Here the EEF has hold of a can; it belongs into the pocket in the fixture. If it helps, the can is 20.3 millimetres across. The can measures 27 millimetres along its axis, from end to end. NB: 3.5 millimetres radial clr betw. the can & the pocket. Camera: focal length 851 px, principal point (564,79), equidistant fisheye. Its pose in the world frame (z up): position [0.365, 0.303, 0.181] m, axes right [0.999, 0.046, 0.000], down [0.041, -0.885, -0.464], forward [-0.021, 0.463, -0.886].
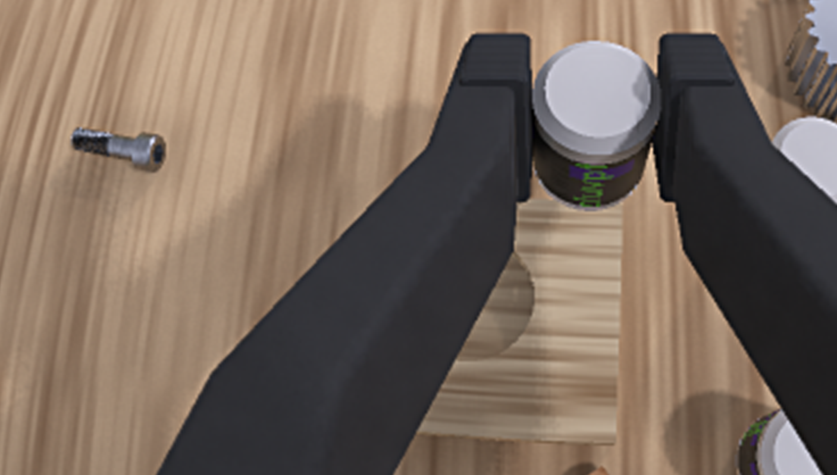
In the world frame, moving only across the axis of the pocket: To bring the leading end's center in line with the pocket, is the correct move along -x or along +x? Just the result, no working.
-x
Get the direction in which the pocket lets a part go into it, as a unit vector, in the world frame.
[0.00, 0.00, -1.00]
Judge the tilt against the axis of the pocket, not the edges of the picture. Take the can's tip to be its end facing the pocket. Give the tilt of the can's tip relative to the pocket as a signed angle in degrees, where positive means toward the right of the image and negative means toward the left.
-2°
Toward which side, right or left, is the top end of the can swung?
right
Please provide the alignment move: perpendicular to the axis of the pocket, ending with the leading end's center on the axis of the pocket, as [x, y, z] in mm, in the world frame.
[-23.1, -19.9, 0.0]
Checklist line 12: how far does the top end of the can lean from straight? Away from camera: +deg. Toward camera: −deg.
2°
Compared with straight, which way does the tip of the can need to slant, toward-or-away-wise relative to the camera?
Away from the camera
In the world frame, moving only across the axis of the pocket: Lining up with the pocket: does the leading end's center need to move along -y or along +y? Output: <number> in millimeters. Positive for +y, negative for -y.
-19.9
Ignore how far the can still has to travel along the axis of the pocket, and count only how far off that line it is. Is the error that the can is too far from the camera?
Yes
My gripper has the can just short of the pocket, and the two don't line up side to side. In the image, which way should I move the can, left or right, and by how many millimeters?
Left, 26.6 mm
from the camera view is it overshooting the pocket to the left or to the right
to the right
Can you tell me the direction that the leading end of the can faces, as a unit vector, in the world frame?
[-0.03, -0.04, -1.00]
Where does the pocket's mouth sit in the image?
(468,296)
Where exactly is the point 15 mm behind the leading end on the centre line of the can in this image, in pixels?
(593,125)
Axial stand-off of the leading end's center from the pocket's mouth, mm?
Hard to tell when looking along the axis: probably 22 to 41 mm. A look from the side would settle it.
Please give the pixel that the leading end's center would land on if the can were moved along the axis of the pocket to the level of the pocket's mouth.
(584,210)
